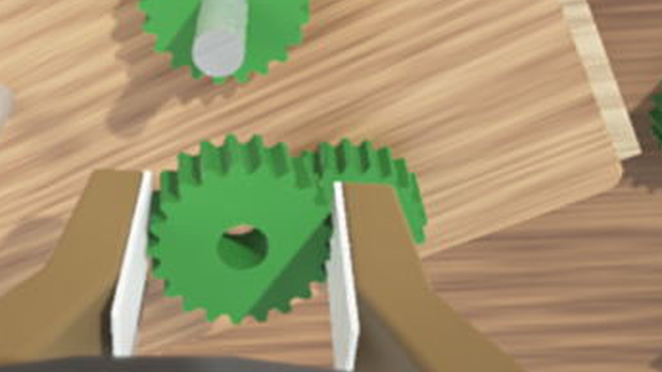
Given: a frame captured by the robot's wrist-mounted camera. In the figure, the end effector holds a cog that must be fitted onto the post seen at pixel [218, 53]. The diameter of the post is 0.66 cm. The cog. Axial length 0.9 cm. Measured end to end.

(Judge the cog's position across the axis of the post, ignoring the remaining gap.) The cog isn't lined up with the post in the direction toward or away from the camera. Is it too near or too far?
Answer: Too far
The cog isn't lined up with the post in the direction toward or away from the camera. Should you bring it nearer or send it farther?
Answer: Nearer
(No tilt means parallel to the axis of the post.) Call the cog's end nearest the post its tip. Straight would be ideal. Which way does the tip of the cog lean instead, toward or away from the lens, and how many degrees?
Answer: Away from the lens, 5°
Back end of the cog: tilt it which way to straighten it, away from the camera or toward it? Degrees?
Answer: Away from the camera, 5°
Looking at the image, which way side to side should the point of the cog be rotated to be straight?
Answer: Right
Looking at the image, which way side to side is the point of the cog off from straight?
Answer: Left
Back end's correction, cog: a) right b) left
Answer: b
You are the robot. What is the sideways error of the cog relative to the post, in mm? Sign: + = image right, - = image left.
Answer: +4 mm
